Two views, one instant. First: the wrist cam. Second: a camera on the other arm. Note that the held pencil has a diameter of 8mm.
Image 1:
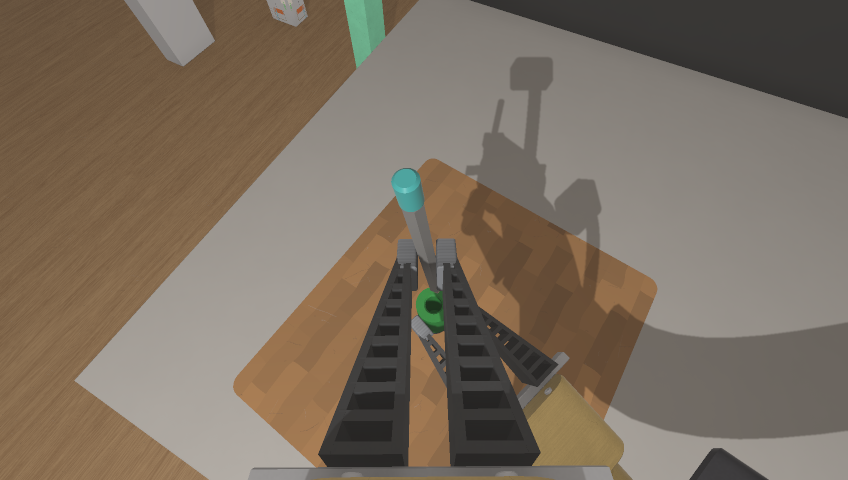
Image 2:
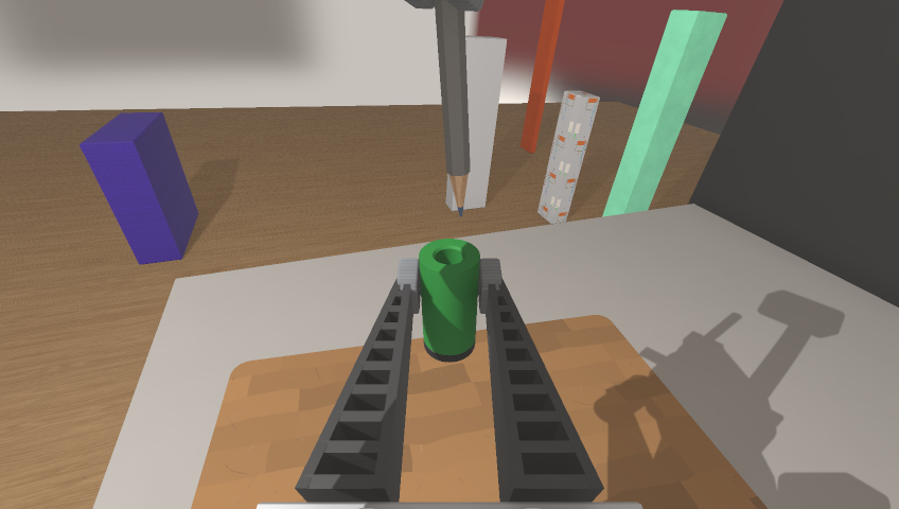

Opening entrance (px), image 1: [433, 304]
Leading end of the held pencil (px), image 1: [437, 292]
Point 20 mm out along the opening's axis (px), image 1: [433, 296]
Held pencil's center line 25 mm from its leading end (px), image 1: [434, 282]
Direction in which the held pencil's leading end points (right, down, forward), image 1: [0.10, 0.37, 0.92]
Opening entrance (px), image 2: [449, 254]
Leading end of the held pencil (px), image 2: [460, 216]
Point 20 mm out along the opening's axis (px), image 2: [449, 207]
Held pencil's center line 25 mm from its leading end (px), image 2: [457, 147]
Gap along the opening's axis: 16.3 mm
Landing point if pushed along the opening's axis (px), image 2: [460, 253]
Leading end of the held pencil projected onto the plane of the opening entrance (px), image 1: [437, 299]
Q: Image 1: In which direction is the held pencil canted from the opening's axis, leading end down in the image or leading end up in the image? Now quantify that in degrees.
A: 1.6° up
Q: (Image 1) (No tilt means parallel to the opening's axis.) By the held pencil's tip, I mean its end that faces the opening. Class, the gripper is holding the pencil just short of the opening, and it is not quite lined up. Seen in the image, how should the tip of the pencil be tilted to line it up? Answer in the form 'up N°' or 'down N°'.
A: down 1.6°
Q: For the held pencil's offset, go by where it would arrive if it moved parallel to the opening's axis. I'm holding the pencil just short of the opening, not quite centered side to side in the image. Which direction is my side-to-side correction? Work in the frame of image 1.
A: Leftward.
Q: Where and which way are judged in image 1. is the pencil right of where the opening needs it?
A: yes
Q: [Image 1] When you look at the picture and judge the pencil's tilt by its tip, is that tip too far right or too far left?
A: The tip is too far right.
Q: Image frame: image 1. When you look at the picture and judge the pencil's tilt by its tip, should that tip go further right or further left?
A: The tip should go further left.
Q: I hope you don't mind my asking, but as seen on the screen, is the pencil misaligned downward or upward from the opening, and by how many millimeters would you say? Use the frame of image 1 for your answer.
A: Upward, 3.3 mm
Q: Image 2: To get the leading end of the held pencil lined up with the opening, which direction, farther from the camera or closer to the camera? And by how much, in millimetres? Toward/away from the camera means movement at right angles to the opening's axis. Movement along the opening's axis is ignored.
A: 0.7 mm closer
